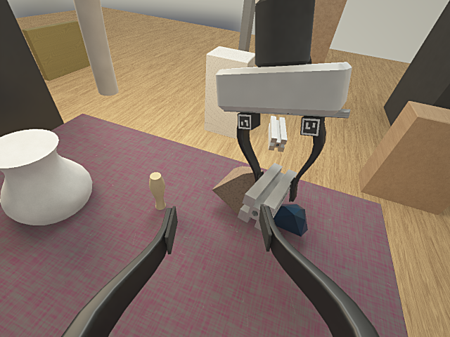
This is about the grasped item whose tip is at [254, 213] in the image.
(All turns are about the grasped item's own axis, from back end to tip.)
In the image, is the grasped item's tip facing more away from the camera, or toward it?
Toward

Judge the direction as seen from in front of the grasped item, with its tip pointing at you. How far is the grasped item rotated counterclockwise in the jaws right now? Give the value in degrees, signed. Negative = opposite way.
-16
